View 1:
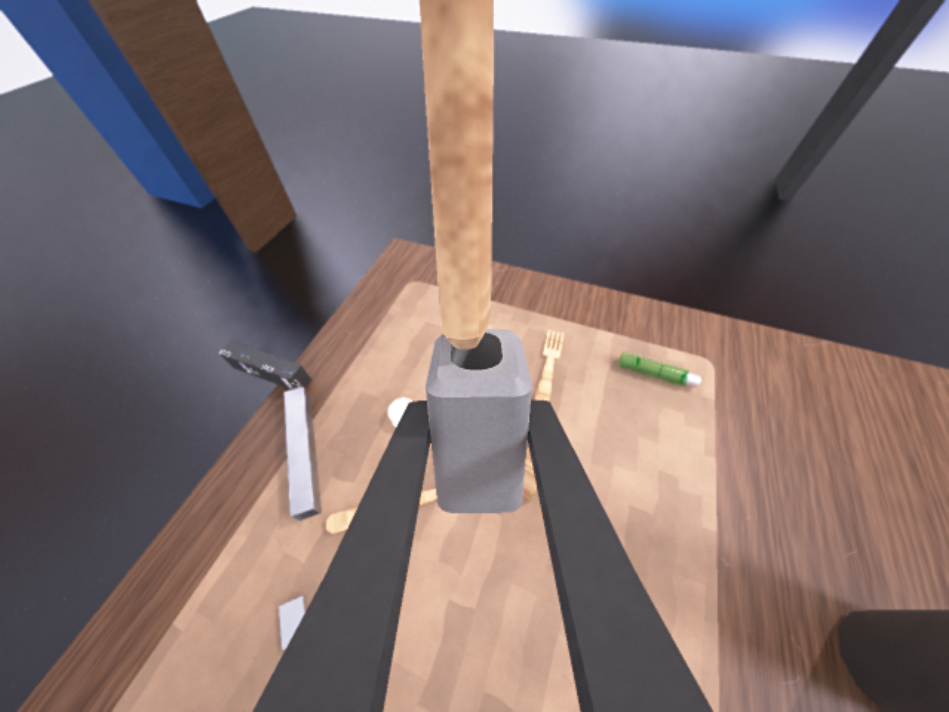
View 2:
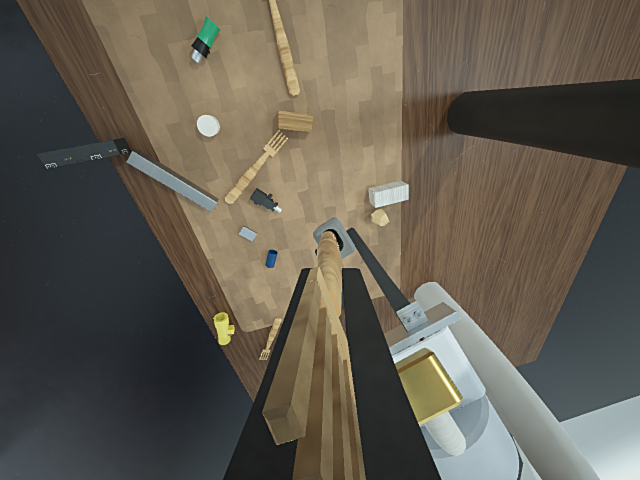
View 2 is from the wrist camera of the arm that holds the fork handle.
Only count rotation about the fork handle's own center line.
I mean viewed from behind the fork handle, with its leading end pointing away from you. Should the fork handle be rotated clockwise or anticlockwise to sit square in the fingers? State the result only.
Clockwise

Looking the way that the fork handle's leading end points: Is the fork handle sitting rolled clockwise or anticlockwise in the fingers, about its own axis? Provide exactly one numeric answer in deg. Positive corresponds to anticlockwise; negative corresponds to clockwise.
20

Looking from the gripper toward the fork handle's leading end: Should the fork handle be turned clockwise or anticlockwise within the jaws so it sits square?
Clockwise

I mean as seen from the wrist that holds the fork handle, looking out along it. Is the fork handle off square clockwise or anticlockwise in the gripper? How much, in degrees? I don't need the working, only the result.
Anticlockwise, 20 degrees
